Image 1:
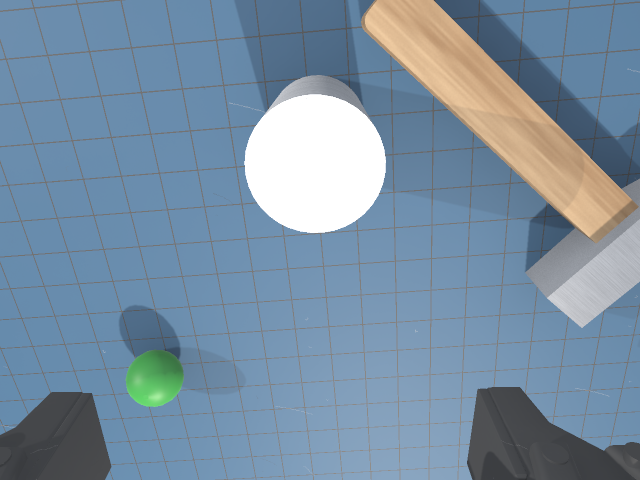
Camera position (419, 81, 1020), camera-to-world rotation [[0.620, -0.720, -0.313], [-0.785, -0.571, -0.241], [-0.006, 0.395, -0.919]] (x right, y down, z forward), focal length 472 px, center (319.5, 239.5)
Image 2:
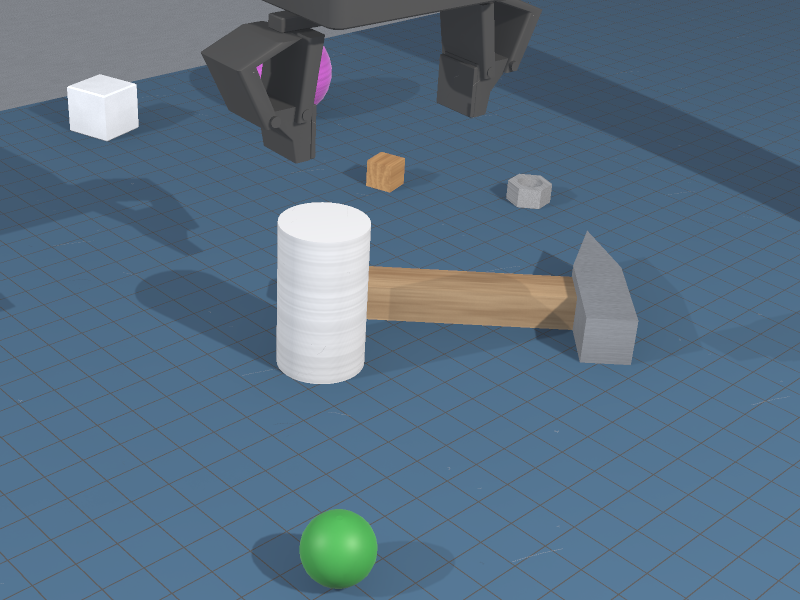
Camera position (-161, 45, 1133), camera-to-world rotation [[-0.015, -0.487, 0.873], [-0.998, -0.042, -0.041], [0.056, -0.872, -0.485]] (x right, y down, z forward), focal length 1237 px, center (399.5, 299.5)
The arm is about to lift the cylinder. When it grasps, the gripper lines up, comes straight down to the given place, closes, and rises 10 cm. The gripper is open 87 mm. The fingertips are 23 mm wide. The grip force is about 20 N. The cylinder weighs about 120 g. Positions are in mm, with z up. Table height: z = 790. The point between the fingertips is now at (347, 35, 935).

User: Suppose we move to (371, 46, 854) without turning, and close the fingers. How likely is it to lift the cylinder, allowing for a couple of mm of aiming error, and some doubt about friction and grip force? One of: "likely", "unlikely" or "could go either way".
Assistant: could go either way
